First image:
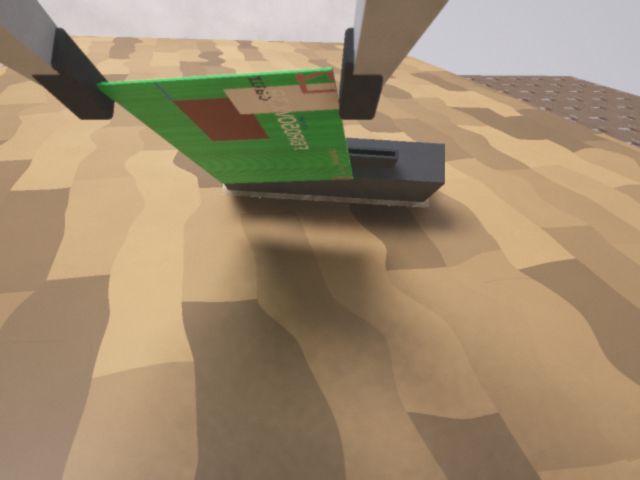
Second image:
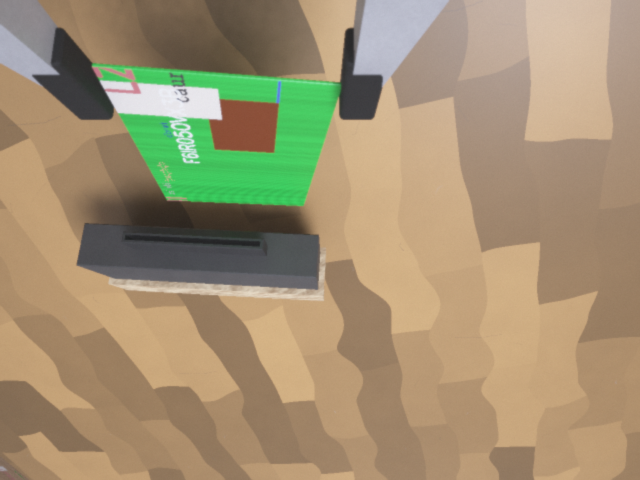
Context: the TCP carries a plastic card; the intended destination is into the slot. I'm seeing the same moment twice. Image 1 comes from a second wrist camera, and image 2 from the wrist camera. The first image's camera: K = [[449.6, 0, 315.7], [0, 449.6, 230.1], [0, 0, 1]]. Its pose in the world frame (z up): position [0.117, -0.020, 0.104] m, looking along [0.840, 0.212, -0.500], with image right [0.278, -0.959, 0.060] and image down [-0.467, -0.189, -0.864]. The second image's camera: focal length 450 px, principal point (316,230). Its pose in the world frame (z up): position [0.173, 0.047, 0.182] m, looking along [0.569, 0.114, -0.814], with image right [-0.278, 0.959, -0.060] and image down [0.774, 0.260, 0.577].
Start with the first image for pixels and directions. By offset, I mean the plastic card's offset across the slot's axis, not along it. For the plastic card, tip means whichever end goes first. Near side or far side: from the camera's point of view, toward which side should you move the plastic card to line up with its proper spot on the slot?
Far side
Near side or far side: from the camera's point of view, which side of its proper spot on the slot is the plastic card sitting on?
Near side
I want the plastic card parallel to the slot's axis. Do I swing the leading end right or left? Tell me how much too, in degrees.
9° left
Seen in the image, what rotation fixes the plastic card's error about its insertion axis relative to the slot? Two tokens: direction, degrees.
clockwise 3
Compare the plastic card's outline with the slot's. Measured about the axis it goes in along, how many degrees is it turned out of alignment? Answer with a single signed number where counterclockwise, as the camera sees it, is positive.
+3 degrees
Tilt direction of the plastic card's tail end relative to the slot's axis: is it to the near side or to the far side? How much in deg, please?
1° to the near side
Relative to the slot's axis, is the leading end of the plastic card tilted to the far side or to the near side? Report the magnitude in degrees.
1° to the far side
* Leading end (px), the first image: (286,180)
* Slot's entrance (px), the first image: (330,149)
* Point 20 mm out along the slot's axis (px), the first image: (333,131)
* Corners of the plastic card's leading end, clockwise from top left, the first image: (225,181), (349,177), (349,179), (225,183)
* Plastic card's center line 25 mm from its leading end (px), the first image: (272,161)
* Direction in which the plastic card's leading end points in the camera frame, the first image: [0.13, 0.15, 0.98]
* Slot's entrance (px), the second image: (192,240)
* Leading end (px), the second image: (236,202)
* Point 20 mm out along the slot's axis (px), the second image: (176,227)
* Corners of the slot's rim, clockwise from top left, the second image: (125,234), (259,241), (259,246), (124,239)
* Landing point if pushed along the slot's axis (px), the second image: (238,205)
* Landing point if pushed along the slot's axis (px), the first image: (286,183)
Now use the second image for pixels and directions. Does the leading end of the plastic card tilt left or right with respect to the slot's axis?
Left
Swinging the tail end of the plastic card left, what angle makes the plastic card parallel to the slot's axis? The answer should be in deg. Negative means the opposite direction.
9
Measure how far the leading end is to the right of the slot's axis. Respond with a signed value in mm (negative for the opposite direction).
18.2
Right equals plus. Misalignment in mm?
18.2 mm
